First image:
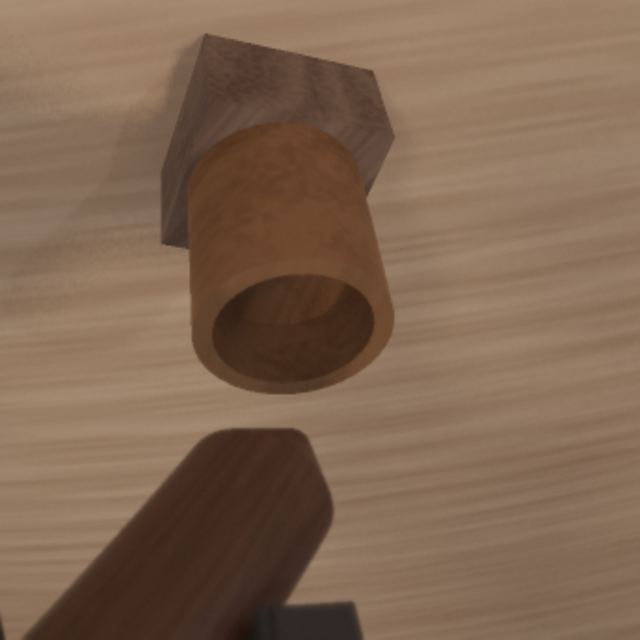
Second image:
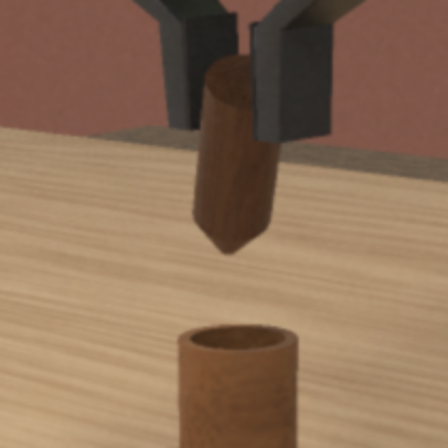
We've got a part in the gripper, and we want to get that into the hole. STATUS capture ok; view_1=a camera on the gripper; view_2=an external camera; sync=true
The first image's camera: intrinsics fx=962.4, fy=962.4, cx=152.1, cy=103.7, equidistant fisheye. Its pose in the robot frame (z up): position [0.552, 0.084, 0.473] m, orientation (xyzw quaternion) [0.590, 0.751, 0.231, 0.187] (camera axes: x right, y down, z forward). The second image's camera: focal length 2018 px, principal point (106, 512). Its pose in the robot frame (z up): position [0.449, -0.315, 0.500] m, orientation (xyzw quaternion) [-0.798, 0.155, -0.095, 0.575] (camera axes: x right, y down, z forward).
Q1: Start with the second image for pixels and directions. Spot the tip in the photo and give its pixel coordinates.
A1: (227, 248)
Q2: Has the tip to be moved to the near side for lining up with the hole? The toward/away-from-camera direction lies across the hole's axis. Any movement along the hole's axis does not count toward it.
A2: no
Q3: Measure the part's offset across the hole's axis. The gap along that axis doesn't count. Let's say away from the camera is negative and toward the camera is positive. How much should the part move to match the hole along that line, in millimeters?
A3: -5.1 mm
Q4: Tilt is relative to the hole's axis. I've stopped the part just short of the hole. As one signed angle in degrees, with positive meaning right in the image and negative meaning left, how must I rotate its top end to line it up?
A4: -5.2°
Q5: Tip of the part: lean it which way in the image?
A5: Right
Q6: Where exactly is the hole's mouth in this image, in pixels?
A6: (237, 337)
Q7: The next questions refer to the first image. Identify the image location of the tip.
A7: (294, 442)
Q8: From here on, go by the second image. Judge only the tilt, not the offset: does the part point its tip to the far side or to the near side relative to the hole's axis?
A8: far side
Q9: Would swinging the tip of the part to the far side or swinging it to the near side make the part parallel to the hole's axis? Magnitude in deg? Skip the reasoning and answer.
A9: near side, 32.6°
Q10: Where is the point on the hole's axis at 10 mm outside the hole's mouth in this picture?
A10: (237, 298)
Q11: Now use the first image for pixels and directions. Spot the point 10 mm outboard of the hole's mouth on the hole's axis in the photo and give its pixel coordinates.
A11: (300, 385)
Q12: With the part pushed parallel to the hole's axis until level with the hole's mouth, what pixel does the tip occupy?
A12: (278, 308)
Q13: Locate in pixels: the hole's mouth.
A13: (293, 331)
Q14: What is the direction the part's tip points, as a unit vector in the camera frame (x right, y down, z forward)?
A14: [0.49, -0.26, 0.83]
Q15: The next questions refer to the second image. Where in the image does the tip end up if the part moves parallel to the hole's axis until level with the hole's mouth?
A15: (228, 343)
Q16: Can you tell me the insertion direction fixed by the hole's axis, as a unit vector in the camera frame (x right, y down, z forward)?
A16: [0.03, 0.95, 0.32]
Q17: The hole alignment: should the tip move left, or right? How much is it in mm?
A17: right, 2.3 mm
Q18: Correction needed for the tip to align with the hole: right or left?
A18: right
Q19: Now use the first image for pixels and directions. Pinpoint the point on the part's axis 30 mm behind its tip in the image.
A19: (182, 597)
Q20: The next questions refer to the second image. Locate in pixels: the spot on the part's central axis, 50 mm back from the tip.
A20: (247, 84)
